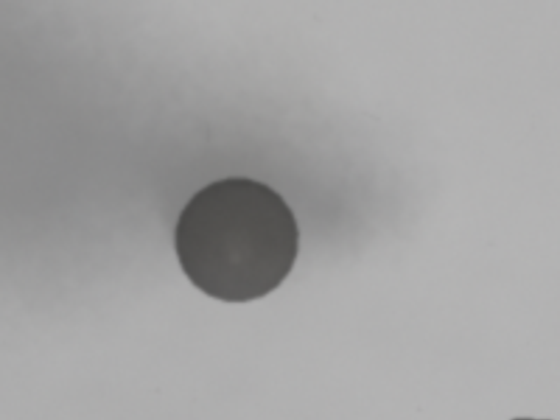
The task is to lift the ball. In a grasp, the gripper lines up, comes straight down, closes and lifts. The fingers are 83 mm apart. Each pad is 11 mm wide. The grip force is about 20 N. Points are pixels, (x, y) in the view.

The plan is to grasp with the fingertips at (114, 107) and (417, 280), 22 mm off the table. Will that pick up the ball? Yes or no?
No
